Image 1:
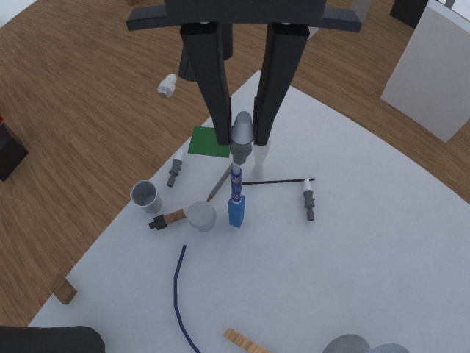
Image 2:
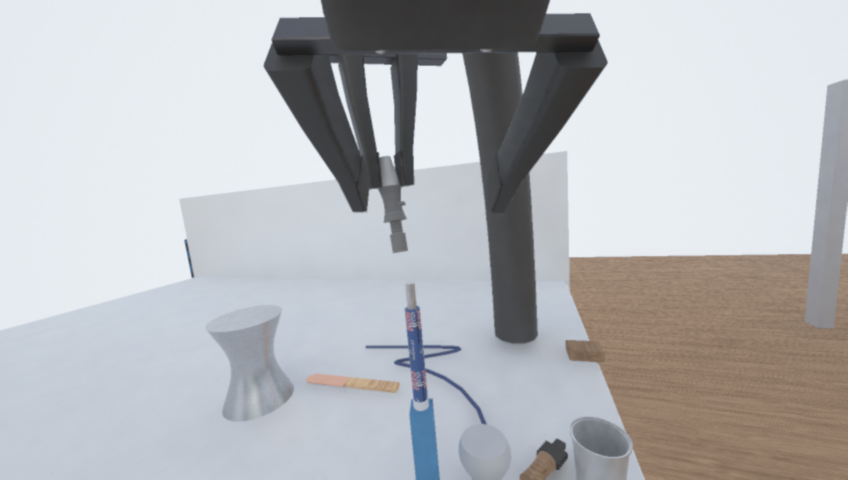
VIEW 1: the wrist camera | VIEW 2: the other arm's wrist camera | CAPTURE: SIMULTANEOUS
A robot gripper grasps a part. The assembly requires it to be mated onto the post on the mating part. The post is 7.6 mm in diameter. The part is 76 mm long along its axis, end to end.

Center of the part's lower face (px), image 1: [239, 158]
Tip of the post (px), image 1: [236, 162]
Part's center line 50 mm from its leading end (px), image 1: [242, 134]
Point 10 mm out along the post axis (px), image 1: [236, 157]
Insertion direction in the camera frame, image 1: [0.02, 0.45, 0.89]
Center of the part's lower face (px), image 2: [400, 252]
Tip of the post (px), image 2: [409, 282]
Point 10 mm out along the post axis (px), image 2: [408, 270]
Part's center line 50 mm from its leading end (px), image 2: [390, 189]
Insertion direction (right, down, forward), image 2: [0.09, 0.99, 0.14]
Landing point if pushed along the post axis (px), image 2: [403, 280]
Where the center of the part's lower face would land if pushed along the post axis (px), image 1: [239, 170]
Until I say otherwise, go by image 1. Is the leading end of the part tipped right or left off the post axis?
Left
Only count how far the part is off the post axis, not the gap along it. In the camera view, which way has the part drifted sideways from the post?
To the right
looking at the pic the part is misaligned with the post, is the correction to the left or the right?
to the left
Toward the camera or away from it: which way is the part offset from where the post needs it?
Toward
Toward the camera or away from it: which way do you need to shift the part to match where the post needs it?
Away
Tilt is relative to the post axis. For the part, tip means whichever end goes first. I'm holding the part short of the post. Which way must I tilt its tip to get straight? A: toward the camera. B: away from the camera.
A
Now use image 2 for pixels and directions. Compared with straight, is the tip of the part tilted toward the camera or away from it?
The tip is tilted 8.6° toward the camera.
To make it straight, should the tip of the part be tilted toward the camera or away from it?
The tip should be tilted 8.6° away from the camera.
